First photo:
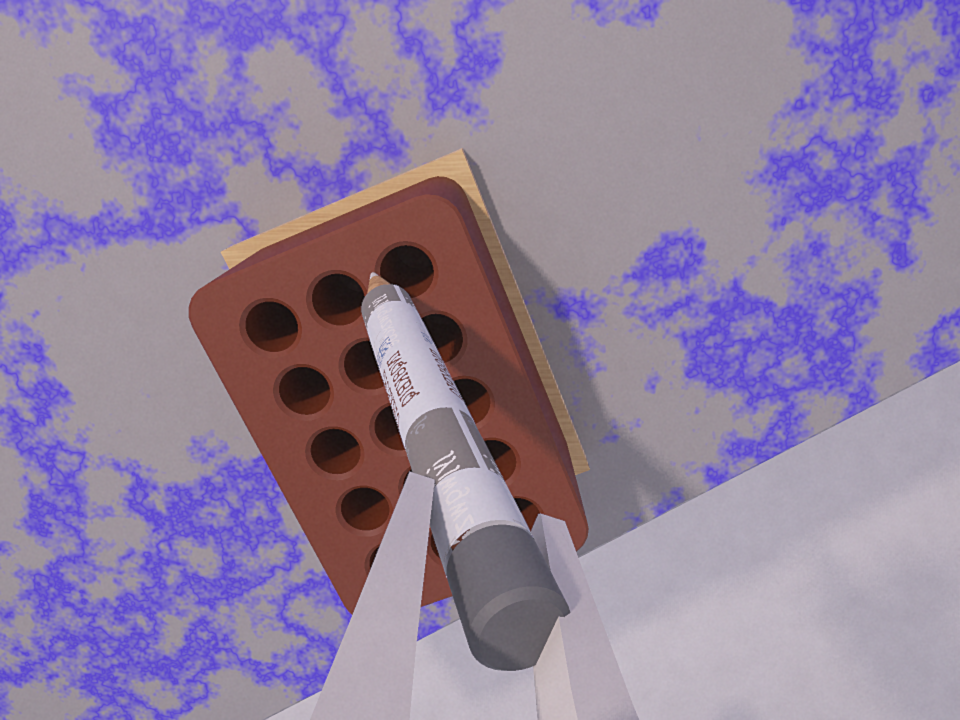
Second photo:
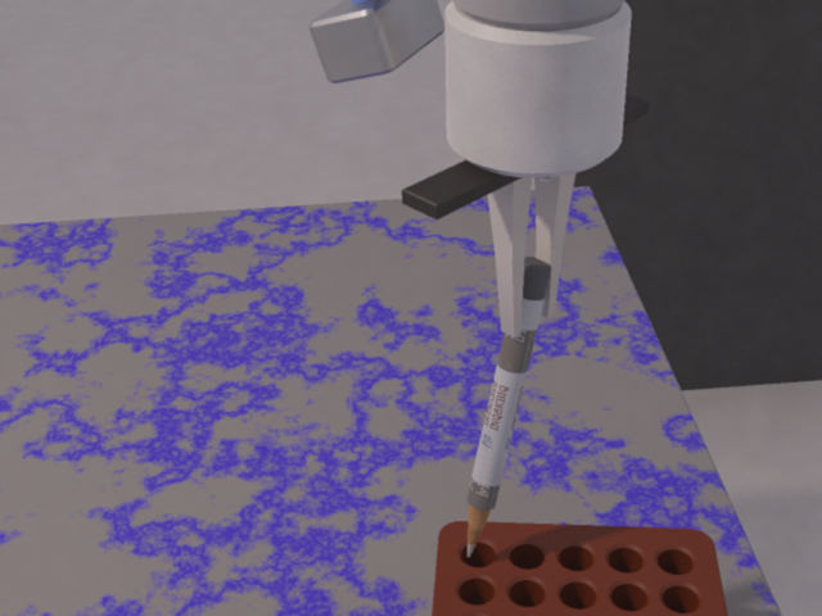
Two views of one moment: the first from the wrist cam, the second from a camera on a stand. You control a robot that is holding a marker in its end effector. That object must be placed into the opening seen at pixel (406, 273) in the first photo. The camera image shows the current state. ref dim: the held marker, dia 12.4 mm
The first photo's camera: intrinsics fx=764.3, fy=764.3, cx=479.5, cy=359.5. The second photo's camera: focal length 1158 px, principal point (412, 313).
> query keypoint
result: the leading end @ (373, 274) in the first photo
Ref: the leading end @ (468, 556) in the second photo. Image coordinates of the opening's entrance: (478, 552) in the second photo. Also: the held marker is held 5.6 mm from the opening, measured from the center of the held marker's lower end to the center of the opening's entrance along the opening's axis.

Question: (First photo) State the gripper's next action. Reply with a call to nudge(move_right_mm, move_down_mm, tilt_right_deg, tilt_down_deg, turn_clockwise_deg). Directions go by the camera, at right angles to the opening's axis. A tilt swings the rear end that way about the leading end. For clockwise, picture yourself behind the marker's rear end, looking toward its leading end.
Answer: nudge(8.7, 0.8, -14, -6, 0)
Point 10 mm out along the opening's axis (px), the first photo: (403, 280)
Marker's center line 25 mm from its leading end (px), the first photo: (385, 304)
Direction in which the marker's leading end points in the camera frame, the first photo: [-0.25, -0.40, 0.88]
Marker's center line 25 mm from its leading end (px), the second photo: (479, 507)
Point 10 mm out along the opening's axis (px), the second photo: (478, 536)
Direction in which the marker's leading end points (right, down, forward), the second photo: [-0.17, 0.90, 0.39]
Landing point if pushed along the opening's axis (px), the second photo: (468, 565)
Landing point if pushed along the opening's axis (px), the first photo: (375, 270)
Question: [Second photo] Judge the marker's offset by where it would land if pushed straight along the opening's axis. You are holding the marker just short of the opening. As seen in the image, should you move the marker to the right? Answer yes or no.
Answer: Yes
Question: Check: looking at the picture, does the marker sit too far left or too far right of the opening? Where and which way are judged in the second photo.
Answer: Too far left
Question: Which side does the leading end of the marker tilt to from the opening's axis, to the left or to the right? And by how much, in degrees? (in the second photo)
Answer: Left, 11°
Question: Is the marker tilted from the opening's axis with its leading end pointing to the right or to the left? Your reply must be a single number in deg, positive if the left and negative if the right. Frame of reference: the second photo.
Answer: +11
